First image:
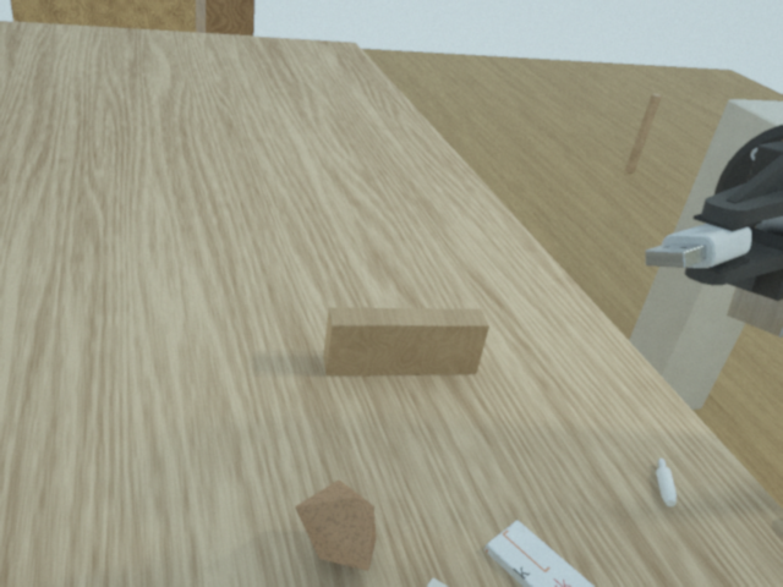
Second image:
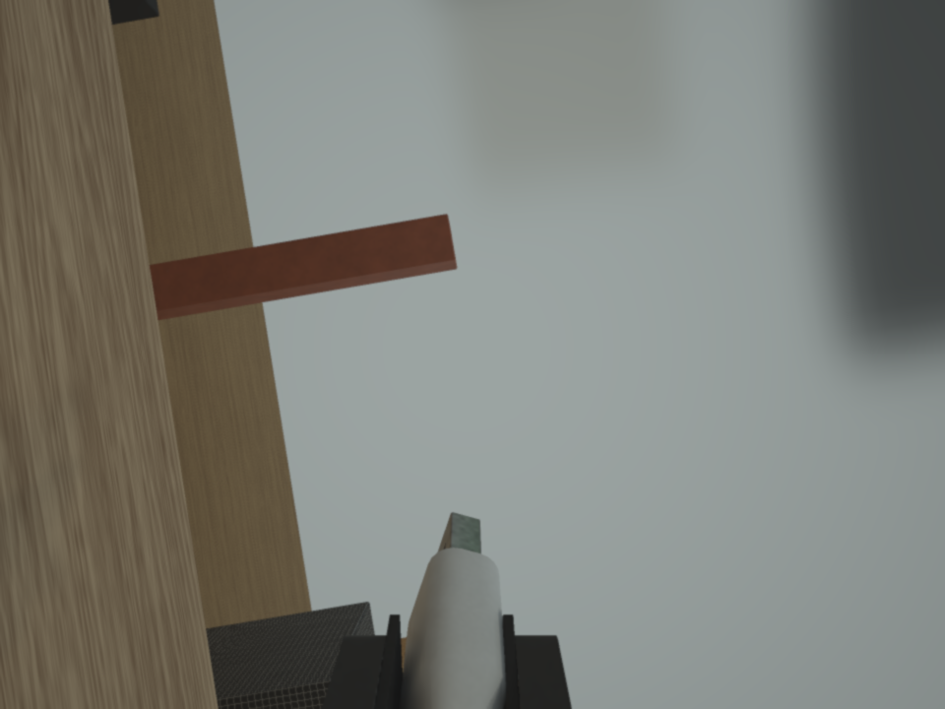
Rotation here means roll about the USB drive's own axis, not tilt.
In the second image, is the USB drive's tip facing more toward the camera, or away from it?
away
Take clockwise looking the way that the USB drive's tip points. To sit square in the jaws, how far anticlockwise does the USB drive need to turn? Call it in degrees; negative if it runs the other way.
18
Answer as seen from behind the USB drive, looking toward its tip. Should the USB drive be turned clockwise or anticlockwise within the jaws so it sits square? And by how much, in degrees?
anticlockwise, 18°
